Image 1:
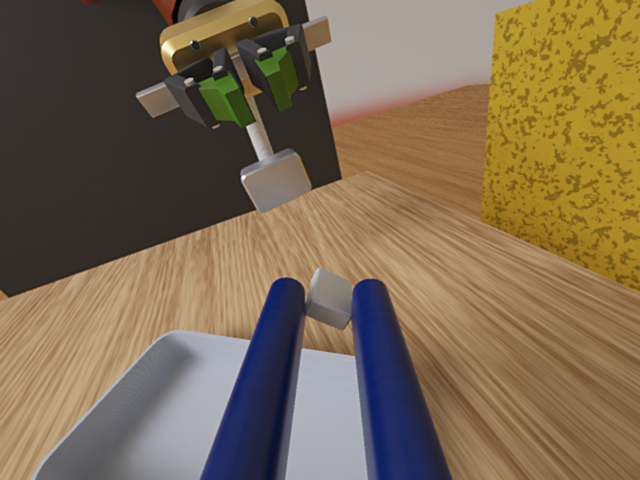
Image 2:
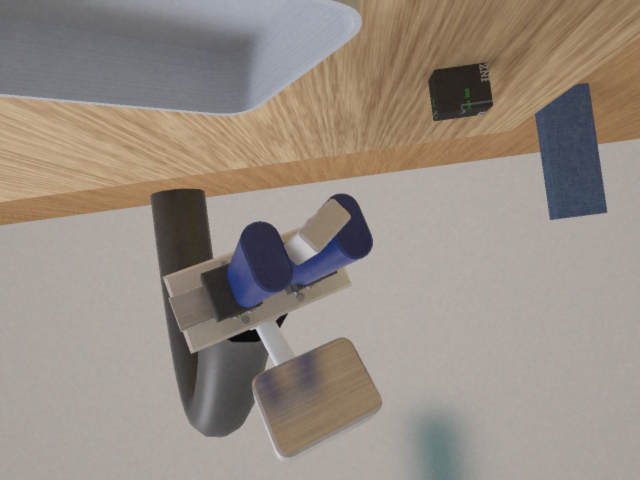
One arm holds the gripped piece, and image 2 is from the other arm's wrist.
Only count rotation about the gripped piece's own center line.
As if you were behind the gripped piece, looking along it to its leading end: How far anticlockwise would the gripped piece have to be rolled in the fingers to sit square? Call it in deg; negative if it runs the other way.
25.0

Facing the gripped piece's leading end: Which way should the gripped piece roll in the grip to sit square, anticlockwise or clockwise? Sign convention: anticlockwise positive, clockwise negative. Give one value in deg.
-25.0
